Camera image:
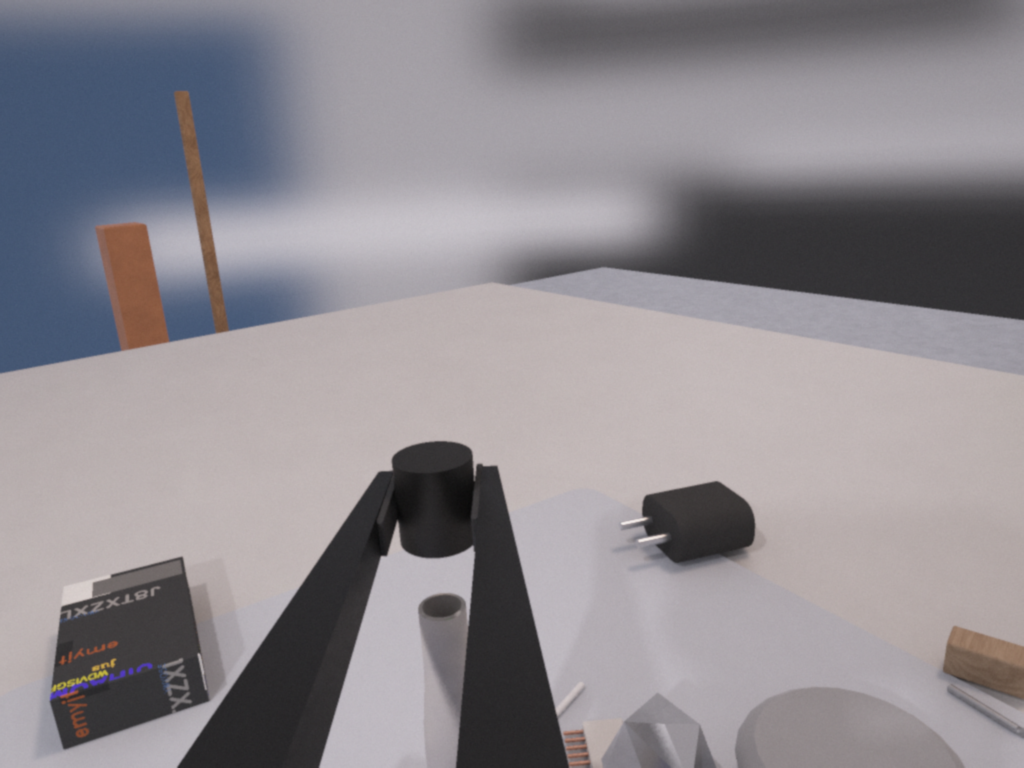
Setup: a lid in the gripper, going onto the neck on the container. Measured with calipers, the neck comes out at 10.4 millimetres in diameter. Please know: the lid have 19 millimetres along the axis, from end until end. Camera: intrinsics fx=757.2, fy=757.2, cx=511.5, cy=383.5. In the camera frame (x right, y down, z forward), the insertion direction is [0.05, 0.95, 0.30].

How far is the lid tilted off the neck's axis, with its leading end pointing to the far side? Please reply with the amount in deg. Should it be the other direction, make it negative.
0
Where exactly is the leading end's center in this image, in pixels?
(439, 538)
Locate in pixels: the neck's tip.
(441, 605)
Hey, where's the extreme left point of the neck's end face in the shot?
(417, 608)
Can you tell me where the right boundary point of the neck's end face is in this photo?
(465, 602)
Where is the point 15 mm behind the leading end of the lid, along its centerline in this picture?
(433, 473)
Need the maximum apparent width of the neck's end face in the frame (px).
48 px
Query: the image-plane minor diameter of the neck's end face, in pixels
27 px
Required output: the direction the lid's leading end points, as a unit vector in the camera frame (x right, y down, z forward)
[0.05, 0.95, 0.30]
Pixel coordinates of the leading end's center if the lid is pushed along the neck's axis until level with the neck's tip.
(445, 605)
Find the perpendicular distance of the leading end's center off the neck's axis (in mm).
0.8 mm
